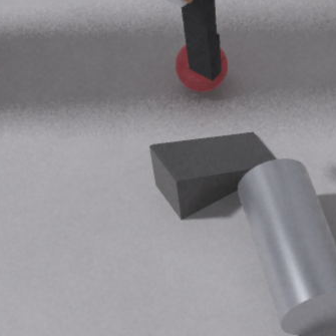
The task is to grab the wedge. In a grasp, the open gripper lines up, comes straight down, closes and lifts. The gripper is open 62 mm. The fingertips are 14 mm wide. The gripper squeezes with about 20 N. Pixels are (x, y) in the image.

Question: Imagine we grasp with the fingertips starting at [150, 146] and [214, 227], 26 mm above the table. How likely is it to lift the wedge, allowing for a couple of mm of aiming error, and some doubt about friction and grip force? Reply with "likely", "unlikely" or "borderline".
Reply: likely
